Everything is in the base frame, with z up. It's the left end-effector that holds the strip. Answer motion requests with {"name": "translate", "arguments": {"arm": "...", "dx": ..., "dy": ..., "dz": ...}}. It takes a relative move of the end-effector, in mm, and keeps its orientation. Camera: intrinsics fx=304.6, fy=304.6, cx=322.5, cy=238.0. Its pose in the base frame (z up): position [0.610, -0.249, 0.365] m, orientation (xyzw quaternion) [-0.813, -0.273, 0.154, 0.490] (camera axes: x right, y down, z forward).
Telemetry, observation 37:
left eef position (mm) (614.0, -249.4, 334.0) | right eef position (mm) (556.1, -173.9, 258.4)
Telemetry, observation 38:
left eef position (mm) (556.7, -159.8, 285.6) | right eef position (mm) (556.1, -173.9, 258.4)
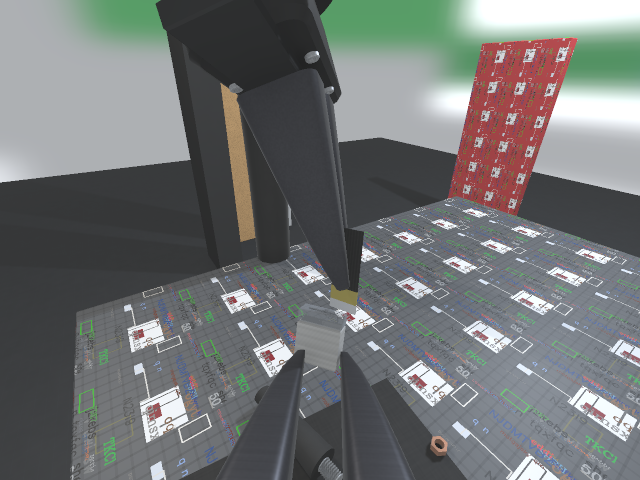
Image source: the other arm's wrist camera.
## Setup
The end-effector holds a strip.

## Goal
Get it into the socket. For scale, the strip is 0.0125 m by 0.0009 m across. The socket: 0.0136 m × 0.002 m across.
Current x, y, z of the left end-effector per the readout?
(556.7, -159.8, 285.6)

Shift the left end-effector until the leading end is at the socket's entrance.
{"name": "translate", "arguments": {"arm": "left", "dx": -6.9, "dy": -4.5, "dz": -1.2}}
